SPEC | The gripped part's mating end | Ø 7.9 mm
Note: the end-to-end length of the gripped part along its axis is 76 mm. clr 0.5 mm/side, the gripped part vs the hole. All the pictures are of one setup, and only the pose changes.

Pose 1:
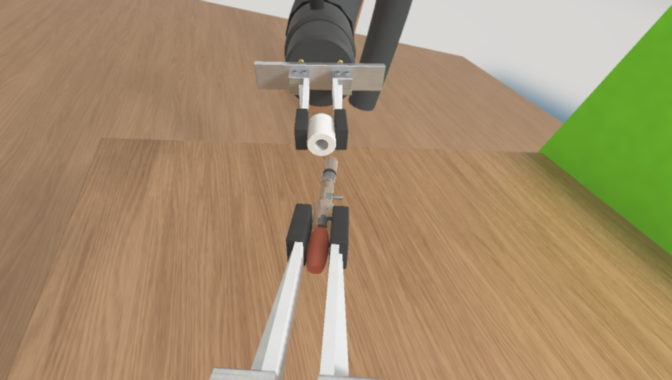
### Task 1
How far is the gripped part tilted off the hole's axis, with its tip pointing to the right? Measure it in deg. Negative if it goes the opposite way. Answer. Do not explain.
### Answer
7.4

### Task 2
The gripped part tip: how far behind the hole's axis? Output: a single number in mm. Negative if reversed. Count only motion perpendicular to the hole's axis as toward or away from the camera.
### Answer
4.2
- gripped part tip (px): (331, 161)
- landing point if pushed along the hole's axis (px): (330, 150)
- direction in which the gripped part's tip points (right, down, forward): [0.08, -0.71, 0.70]
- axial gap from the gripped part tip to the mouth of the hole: 11.3 mm

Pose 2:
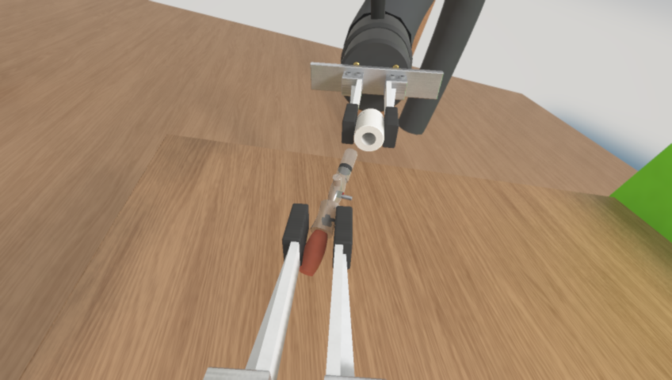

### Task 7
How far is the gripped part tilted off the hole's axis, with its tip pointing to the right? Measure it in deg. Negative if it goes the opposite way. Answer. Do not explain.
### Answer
9.1

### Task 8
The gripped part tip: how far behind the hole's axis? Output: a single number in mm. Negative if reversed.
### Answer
4.7
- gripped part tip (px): (351, 152)
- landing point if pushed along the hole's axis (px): (352, 143)
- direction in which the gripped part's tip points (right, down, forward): [0.30, -0.80, 0.52]
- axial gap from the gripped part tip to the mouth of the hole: 10.5 mm

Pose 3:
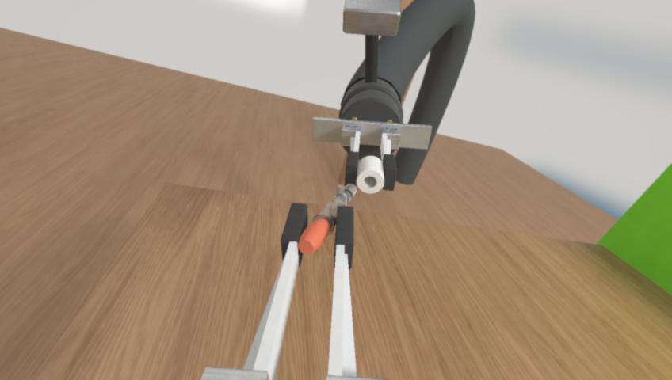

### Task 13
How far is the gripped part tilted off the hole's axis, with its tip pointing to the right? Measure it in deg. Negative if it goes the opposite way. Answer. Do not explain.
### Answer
11.5

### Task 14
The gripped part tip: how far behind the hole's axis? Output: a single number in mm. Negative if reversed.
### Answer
2.8
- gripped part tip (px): (351, 189)
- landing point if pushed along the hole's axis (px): (351, 184)
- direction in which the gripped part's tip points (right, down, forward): [0.30, -0.33, 0.90]
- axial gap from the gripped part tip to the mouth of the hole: 6.2 mm

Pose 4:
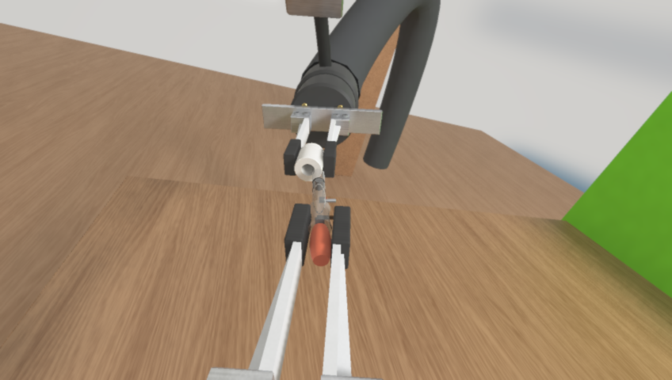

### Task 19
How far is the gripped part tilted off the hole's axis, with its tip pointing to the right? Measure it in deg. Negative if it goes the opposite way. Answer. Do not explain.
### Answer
-6.5
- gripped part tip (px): (318, 173)
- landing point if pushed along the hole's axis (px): (318, 170)
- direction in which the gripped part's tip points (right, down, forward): [-0.07, -0.54, 0.84]
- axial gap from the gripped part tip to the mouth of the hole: 4.1 mm
